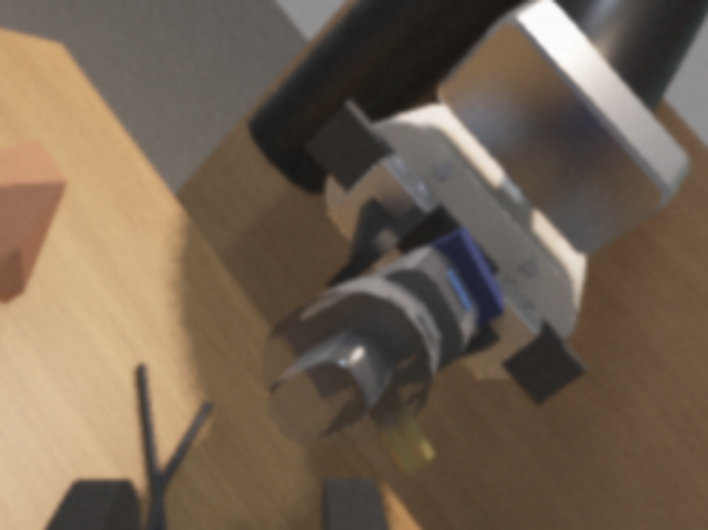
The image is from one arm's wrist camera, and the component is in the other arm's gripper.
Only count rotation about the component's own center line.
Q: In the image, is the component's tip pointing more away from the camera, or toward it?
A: Toward

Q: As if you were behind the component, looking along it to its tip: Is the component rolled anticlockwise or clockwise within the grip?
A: Anticlockwise

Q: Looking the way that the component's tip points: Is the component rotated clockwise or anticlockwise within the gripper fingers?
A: Anticlockwise

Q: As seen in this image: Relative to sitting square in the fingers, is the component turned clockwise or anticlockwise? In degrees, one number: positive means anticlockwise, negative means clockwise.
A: -13

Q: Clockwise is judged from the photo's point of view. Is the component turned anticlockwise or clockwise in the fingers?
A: Clockwise
